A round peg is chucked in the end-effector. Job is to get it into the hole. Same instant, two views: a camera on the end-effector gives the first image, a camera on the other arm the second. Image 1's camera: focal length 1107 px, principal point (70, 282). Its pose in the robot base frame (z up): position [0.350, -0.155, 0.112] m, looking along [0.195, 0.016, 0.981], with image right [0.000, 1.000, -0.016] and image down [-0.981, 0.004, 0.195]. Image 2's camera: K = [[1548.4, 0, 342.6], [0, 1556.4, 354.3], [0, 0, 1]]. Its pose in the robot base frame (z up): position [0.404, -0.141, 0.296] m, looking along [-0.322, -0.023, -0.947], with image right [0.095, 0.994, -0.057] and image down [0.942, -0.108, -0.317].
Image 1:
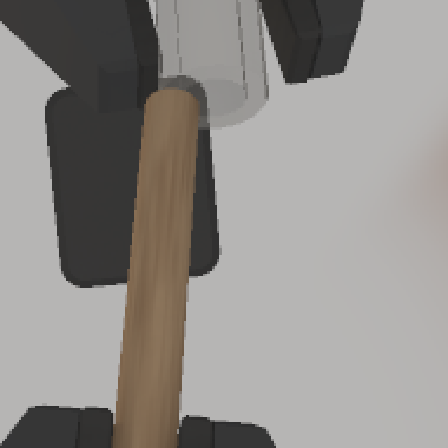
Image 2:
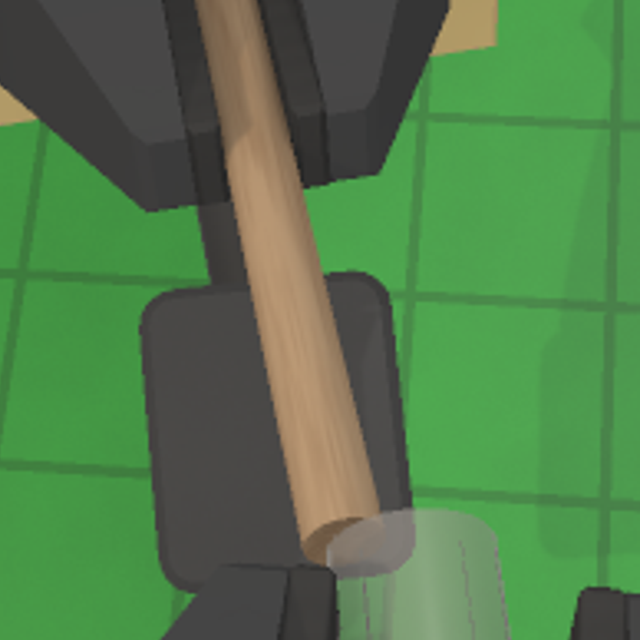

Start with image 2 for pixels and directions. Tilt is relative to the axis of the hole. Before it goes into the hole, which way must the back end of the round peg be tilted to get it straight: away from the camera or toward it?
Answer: The back end must be tilted 5.8° toward the camera.

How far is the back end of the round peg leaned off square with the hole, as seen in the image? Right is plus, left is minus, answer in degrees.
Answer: -6.6°

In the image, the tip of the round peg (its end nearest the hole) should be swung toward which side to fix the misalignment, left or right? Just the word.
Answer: left
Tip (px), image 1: (172, 106)
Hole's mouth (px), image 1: (213, 98)
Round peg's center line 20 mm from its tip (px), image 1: (156, 294)
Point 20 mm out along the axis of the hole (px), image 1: (228, 297)
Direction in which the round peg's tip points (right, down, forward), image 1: [0.11, -0.85, 0.52]
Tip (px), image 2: (344, 542)
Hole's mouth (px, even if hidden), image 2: (411, 548)
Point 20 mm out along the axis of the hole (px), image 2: (379, 269)
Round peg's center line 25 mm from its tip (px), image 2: (276, 235)
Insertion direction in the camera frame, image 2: [0.08, 0.83, -0.55]
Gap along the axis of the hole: 1 mm
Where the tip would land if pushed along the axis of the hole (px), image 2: (345, 553)
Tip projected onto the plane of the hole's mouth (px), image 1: (171, 100)
